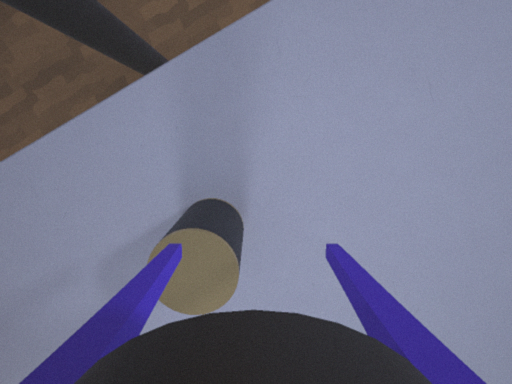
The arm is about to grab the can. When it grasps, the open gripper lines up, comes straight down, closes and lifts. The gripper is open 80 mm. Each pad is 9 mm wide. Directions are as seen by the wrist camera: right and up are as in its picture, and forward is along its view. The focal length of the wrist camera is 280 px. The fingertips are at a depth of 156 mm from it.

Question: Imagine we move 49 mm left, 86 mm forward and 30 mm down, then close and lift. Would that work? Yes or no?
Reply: Yes
